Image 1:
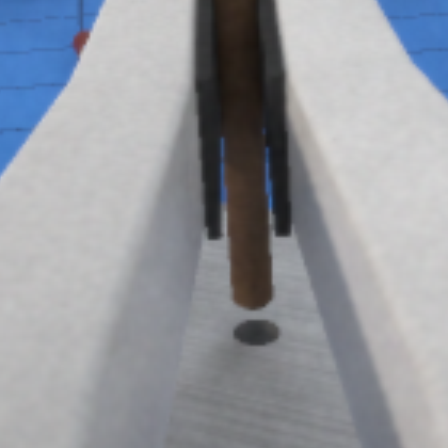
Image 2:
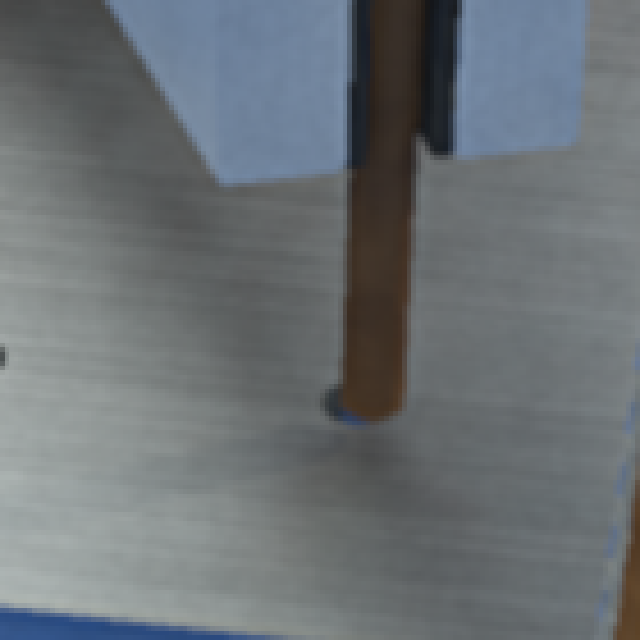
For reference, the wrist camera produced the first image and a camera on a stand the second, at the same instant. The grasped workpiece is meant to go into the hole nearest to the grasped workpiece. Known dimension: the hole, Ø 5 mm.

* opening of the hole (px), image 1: (256, 332)
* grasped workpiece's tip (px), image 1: (252, 302)
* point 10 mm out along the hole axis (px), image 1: (252, 248)
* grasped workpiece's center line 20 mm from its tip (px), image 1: (243, 133)
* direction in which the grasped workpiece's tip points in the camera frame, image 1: [0.08, 0.95, 0.31]
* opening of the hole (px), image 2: (356, 402)
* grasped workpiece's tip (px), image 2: (372, 408)
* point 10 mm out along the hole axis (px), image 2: (360, 284)
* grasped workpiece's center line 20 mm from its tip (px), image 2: (383, 164)
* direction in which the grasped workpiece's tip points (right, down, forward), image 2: [-0.09, 0.79, 0.61]
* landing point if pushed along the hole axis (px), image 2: (371, 428)
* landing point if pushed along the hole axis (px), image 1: (253, 316)

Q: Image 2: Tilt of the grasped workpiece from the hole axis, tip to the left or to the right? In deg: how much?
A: 0 degrees

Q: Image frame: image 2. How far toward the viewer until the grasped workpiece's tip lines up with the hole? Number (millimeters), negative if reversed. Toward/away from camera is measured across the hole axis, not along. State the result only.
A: -3

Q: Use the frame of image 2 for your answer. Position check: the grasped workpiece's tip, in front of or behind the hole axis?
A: in front

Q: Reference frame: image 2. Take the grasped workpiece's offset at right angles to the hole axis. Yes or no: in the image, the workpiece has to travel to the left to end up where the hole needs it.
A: Yes
